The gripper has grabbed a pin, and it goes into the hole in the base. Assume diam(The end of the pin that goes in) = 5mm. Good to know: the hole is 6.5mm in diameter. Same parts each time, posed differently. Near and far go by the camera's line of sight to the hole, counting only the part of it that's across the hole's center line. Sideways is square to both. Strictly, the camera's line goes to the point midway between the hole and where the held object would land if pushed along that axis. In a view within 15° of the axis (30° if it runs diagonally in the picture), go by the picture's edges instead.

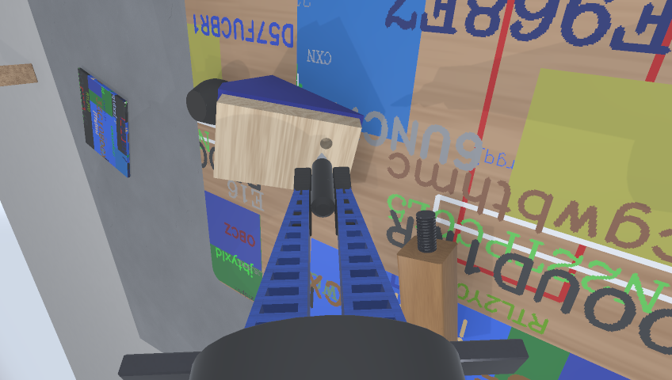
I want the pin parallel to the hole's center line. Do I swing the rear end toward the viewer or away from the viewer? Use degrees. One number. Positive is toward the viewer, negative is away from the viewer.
-3
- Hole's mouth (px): [326, 143]

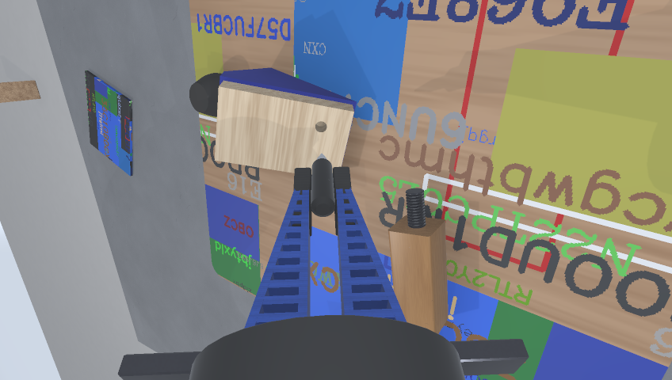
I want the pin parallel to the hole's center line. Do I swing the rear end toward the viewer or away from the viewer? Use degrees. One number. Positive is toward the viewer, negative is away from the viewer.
0
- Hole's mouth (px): [321, 126]

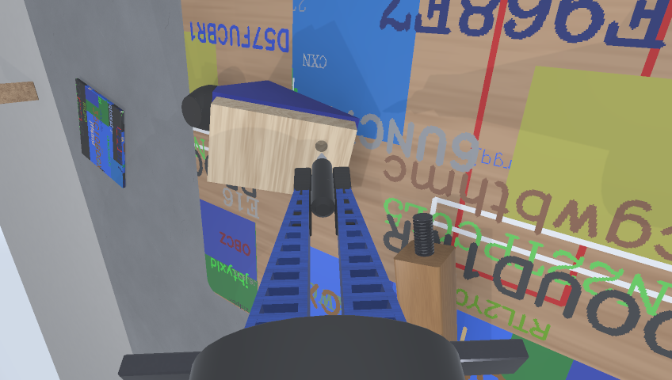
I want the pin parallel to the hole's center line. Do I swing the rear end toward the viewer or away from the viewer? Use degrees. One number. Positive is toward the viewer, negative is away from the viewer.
0
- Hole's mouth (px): [321, 146]

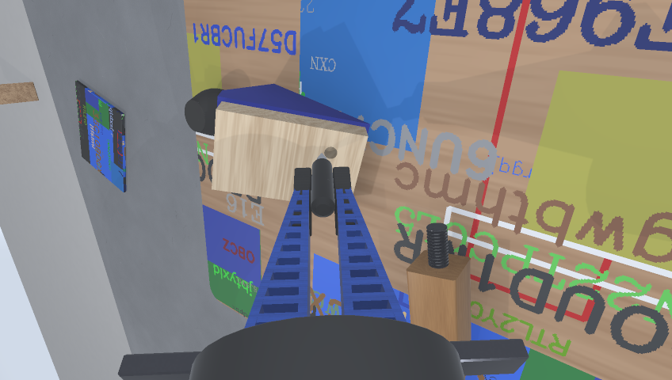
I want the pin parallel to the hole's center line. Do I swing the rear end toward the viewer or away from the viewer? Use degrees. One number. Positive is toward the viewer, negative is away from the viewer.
0
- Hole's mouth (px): [330, 152]

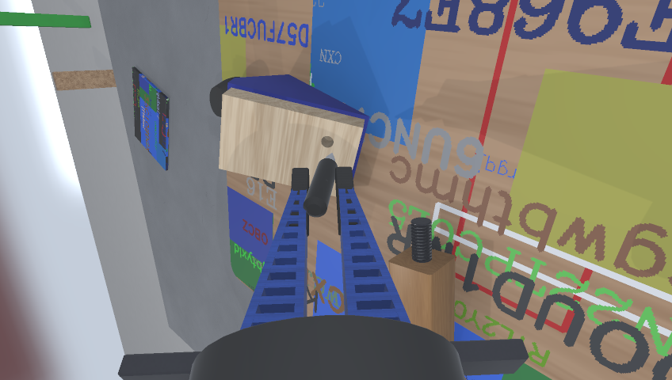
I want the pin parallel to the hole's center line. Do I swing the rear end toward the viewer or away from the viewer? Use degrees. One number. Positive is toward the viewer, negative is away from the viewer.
0
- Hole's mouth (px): [327, 141]

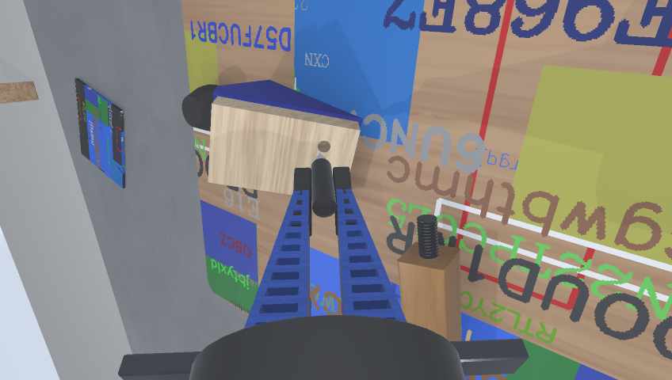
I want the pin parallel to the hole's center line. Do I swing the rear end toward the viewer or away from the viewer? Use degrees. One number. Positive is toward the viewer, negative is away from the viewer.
0
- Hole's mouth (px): [324, 146]

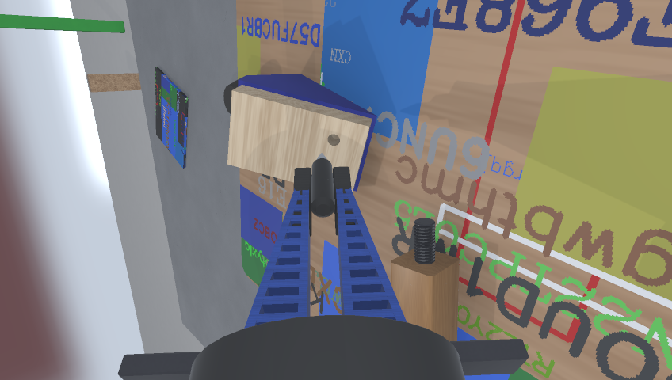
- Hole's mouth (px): [333, 139]

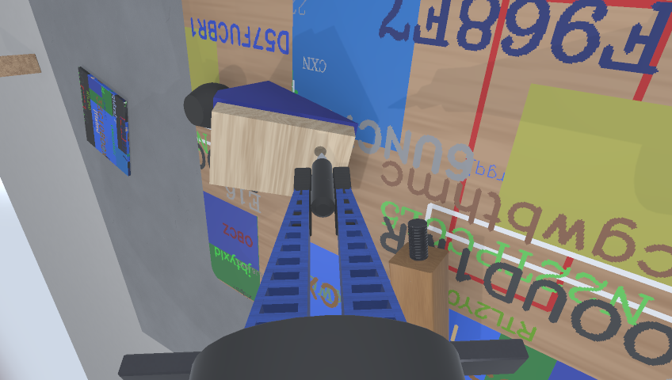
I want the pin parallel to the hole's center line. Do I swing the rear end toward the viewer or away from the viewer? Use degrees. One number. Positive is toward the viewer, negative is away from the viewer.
-4
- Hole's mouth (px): [320, 151]
